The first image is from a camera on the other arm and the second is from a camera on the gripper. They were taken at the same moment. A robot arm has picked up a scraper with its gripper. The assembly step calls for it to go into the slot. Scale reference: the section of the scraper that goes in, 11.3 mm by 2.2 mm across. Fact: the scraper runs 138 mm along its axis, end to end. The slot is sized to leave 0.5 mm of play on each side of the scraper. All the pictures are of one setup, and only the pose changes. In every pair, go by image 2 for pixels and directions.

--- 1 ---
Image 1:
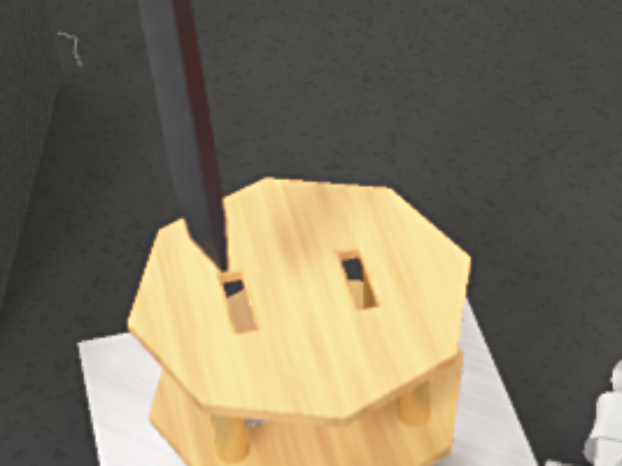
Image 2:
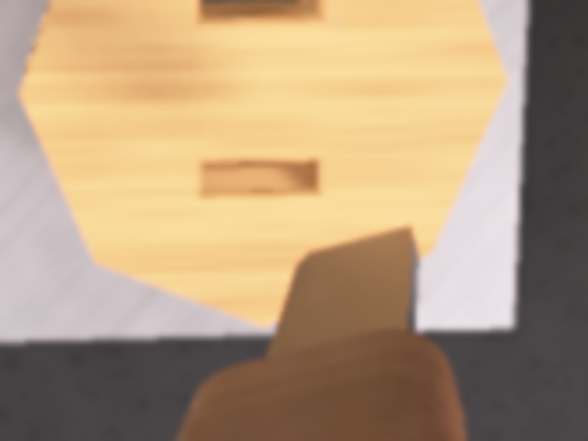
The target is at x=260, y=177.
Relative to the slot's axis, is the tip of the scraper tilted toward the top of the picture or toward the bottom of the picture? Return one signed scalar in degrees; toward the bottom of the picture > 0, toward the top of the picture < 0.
-1

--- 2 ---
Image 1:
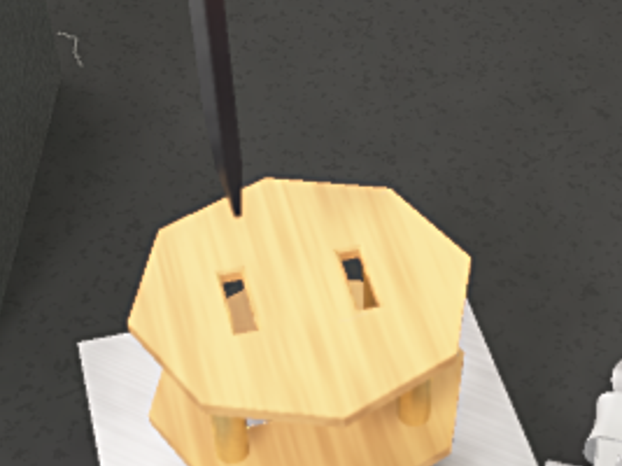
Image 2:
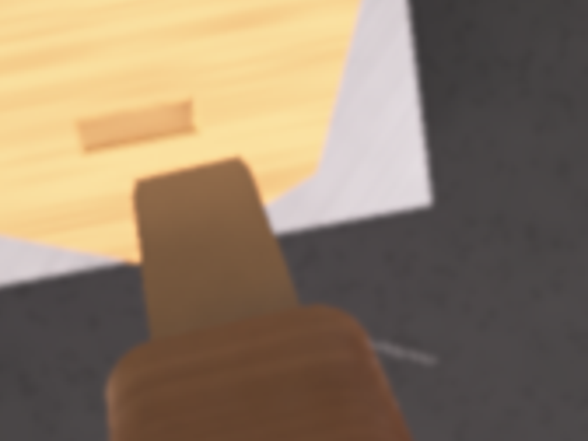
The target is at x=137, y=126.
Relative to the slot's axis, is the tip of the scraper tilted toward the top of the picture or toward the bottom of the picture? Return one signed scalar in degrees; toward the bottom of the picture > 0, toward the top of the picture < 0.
0

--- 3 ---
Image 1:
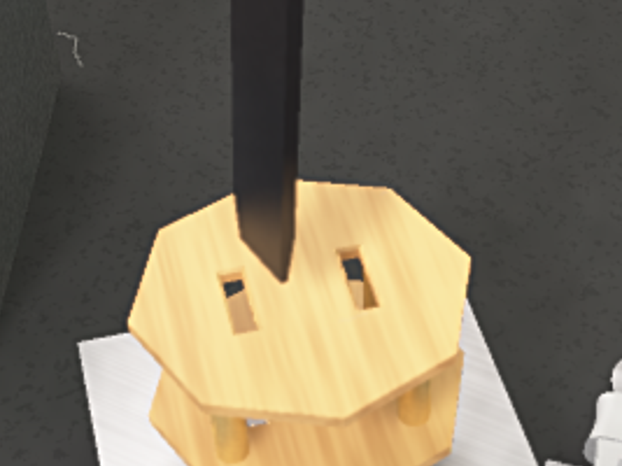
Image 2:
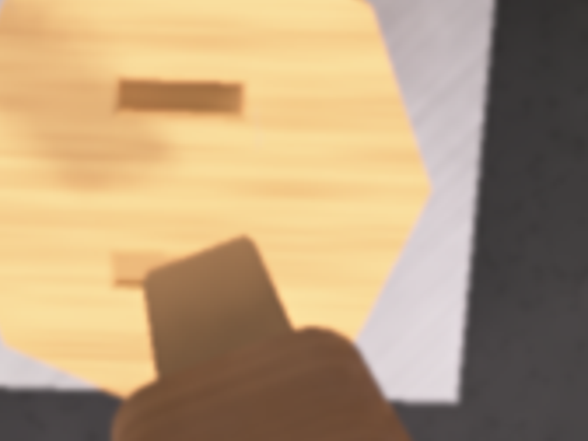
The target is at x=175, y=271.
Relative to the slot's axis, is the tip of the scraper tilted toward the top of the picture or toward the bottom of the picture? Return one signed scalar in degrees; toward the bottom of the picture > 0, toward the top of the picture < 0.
4

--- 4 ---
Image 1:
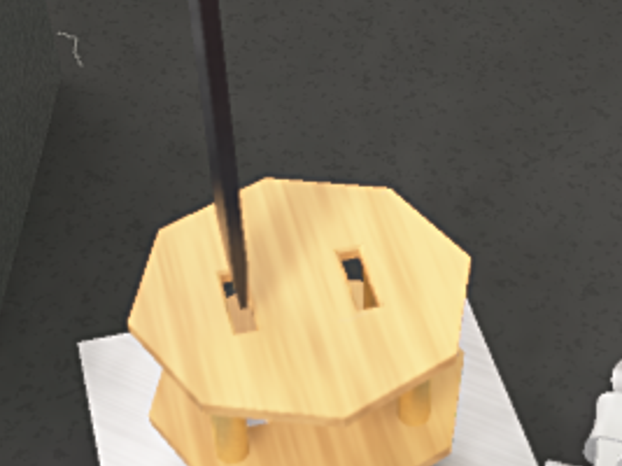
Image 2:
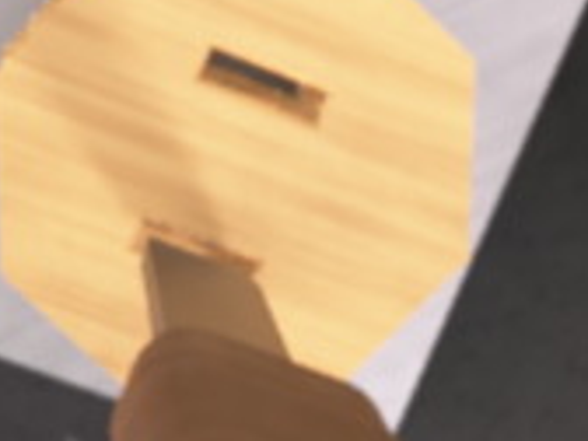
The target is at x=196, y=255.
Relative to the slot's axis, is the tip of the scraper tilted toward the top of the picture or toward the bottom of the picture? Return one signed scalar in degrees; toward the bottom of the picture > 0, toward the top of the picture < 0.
0

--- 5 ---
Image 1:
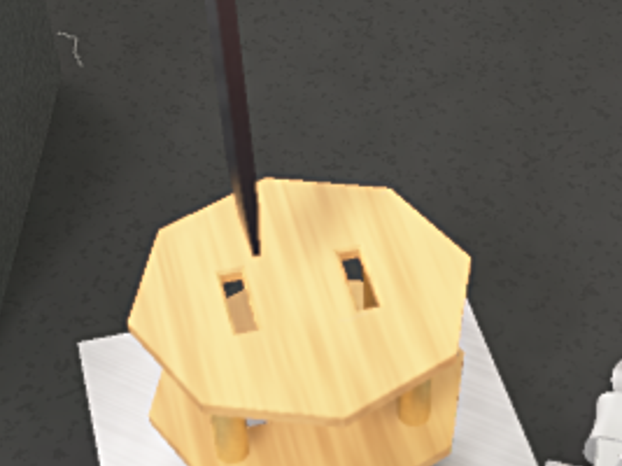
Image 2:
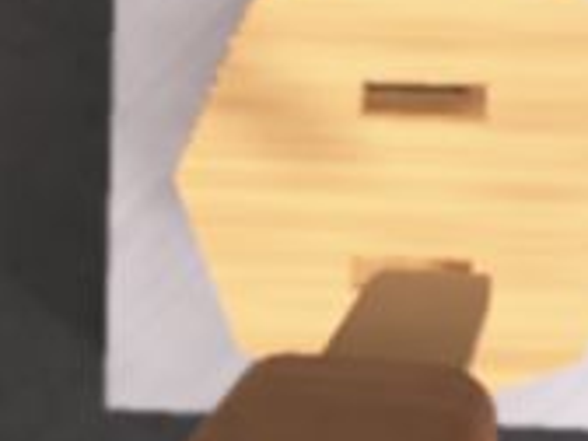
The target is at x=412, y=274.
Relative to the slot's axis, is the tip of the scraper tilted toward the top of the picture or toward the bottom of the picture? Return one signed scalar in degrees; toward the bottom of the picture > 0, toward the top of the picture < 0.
1
